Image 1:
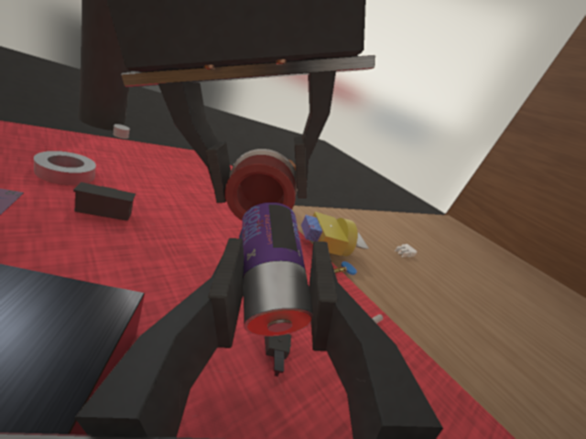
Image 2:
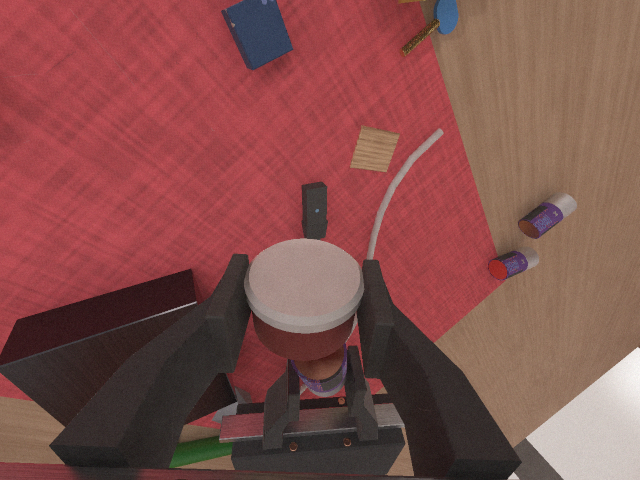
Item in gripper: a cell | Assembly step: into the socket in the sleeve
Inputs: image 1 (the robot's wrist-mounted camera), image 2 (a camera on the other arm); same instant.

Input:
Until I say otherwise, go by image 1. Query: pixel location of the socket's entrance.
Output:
(260,197)
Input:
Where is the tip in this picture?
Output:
(269,221)
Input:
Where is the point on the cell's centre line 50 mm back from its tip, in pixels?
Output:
(279,323)
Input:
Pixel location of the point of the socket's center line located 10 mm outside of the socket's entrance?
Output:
(258,205)
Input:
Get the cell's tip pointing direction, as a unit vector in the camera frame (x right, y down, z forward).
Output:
[-0.13, -0.75, 0.65]
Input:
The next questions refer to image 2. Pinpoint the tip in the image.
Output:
(318,351)
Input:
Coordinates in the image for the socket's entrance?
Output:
(303,315)
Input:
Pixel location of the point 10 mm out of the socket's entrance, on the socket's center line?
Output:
(303,330)
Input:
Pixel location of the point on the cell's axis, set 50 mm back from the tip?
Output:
(324,372)
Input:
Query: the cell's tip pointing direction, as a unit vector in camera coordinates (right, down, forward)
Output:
[-0.07, -0.55, -0.83]
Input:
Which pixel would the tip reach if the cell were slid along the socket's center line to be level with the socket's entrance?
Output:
(321,315)
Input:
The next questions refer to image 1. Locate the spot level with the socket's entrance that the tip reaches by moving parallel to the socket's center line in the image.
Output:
(272,197)
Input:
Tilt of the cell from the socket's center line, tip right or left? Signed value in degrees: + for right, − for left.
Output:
-11.7
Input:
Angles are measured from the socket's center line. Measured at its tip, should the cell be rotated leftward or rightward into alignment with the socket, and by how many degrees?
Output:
Rightward, 11.7°
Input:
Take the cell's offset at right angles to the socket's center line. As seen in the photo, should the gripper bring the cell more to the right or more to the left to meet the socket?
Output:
It should bring it more to the left.
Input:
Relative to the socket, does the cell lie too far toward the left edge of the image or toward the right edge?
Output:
It lies too far toward the right edge.
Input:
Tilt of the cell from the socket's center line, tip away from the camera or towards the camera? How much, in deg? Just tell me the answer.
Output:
Towards, 16.4°
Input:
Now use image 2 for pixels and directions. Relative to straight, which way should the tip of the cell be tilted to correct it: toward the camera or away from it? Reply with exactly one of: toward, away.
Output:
away
